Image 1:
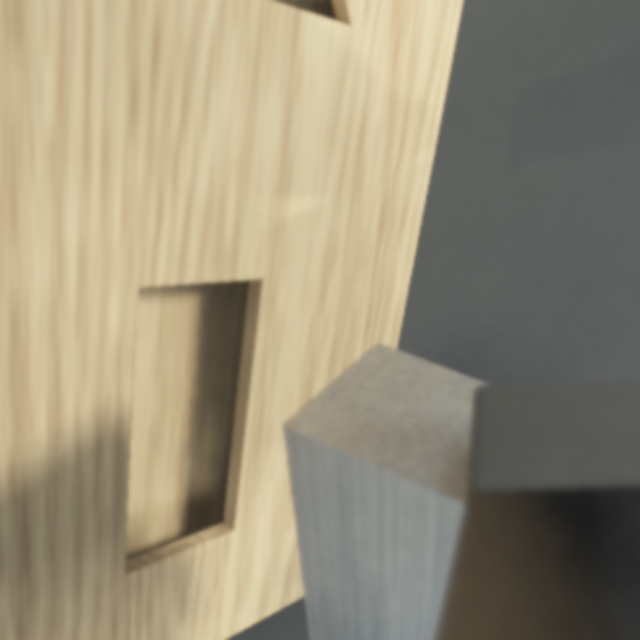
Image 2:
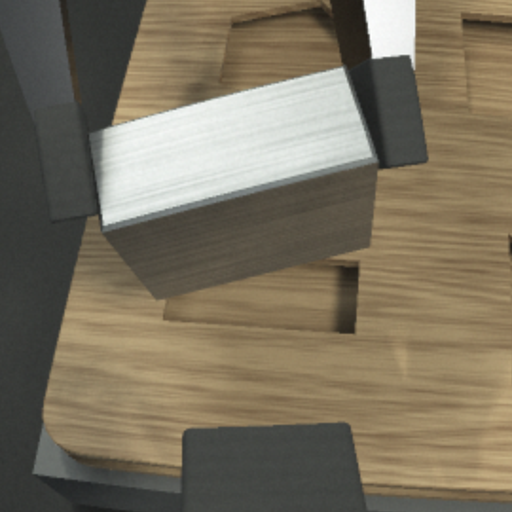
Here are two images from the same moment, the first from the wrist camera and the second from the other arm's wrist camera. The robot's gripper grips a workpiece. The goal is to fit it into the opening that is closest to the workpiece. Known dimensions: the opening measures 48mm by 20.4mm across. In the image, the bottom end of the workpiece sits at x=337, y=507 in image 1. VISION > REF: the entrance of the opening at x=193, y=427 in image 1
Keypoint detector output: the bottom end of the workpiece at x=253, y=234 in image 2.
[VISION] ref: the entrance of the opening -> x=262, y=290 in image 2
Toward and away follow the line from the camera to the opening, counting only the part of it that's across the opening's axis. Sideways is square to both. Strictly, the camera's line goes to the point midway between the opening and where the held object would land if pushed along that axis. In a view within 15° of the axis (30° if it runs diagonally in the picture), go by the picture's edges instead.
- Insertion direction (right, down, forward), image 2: [0.11, 0.46, 0.88]
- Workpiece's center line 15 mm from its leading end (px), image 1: x=429, y=548
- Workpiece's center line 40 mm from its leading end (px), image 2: x=228, y=153
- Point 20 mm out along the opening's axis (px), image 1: x=279, y=482
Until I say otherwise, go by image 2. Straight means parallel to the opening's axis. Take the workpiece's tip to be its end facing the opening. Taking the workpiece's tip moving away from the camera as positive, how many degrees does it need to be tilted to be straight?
-11°
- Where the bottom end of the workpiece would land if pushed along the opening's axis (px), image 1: x=203, y=422
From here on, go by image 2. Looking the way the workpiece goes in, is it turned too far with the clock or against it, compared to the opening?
Against it
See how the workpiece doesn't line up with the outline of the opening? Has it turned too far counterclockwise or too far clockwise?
counterclockwise
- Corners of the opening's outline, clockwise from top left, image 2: x=175, y=249, x=359, y=261, x=355, y=334, x=162, y=320
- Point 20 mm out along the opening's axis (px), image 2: x=255, y=250
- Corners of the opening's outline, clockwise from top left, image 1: x=138, y=286, x=263, y=278, x=234, y=530, x=124, y=575
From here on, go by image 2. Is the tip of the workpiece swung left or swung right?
It's swung right.
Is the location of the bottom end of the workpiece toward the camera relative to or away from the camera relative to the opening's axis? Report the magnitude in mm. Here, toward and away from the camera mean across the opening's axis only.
Toward, 2 mm
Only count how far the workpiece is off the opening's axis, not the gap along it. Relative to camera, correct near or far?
Far
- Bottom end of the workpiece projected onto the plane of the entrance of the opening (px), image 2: x=263, y=296
